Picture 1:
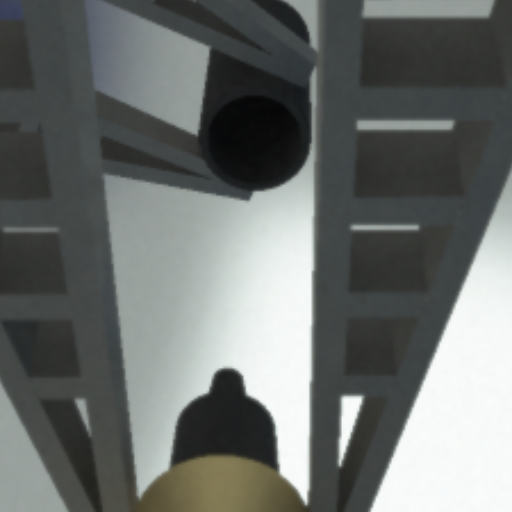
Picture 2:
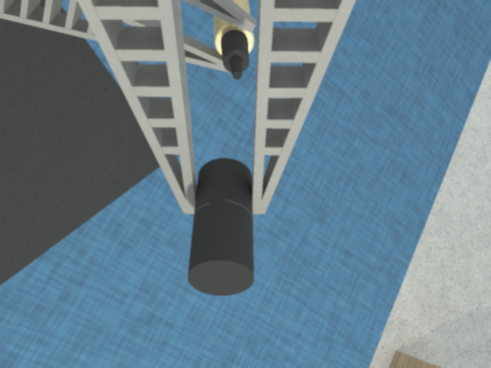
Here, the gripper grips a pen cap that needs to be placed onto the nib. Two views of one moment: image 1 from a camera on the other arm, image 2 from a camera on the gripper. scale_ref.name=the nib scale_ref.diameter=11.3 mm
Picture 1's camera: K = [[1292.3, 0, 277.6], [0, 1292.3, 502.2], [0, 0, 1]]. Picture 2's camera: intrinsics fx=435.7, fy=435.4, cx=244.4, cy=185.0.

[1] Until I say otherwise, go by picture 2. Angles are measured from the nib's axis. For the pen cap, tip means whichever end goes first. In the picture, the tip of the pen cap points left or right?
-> right
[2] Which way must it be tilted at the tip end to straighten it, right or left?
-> left
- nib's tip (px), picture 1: (228, 380)
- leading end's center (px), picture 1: (254, 140)
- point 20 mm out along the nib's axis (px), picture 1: (231, 289)
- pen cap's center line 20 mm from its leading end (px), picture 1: (258, 79)
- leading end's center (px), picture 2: (225, 177)
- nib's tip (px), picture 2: (237, 75)
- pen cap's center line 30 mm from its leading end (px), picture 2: (221, 267)
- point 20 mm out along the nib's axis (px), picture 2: (240, 108)
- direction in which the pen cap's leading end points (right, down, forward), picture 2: [0.00, -0.72, 0.69]
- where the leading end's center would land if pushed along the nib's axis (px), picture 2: (220, 76)
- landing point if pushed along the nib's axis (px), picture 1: (252, 336)
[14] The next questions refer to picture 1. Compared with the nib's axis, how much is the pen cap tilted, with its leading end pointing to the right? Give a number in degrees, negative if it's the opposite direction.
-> -1.3
